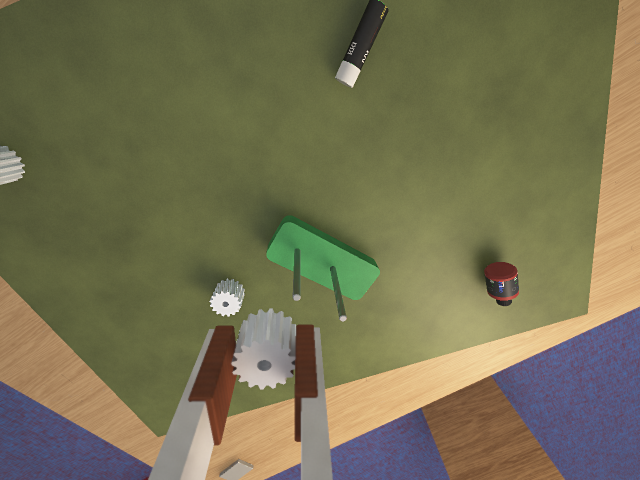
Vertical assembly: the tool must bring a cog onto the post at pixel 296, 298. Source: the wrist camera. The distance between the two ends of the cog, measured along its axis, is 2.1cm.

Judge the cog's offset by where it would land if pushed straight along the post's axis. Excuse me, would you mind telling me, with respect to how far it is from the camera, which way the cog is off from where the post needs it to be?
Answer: Too near the camera

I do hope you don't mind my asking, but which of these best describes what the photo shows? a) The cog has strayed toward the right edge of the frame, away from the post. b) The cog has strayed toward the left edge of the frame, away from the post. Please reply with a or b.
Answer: b
